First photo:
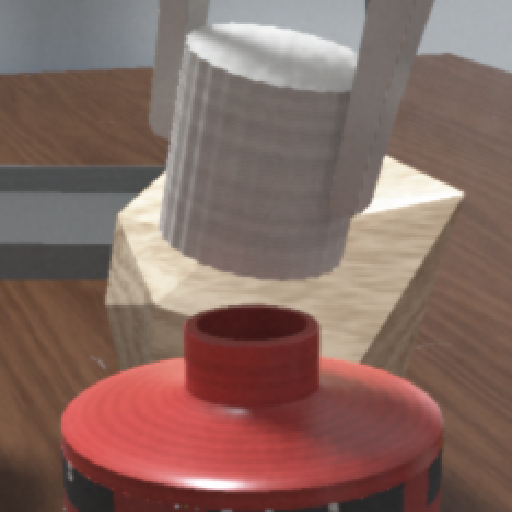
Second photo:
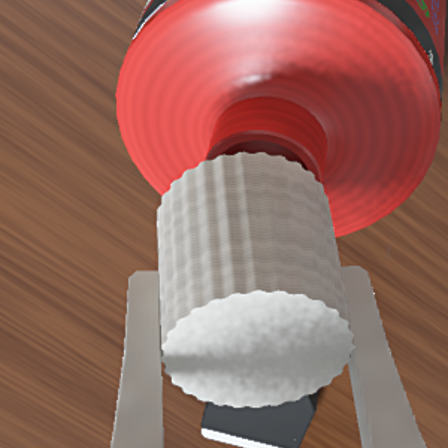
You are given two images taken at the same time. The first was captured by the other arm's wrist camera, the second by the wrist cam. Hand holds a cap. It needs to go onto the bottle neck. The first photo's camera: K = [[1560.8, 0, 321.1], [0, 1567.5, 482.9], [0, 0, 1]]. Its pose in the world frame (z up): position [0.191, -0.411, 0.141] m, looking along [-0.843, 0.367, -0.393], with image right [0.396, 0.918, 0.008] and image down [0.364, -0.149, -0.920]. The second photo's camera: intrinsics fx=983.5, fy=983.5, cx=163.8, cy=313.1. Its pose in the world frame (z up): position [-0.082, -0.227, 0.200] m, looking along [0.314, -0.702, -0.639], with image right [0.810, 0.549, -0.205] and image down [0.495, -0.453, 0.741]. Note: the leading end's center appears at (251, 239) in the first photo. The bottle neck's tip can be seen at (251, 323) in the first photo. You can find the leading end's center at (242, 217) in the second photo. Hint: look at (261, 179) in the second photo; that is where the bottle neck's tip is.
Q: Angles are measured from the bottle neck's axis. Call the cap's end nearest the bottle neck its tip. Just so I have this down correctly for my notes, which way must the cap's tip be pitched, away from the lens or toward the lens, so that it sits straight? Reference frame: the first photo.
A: Toward

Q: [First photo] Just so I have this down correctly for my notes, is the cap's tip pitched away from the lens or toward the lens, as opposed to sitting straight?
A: Away

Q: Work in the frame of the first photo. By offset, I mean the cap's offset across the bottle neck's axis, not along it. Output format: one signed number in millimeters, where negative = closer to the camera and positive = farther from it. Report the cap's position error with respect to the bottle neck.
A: 2.7

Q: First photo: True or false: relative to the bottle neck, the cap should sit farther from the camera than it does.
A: False
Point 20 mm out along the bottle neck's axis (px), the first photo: (250, 194)
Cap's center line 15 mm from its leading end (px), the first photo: (268, 146)
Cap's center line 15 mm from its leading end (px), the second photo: (249, 285)
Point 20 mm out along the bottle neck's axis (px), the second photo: (244, 259)
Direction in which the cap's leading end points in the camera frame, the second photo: [-0.03, -0.77, 0.64]
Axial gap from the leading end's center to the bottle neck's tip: 12.5 mm
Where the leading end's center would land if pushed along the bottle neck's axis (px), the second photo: (253, 168)
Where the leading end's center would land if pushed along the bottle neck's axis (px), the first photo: (252, 318)

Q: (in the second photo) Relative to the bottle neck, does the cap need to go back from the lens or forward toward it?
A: Back from the lens, 2.1 mm.

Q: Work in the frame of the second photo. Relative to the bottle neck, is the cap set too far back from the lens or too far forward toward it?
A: Too far forward toward the lens, 2.1 mm.
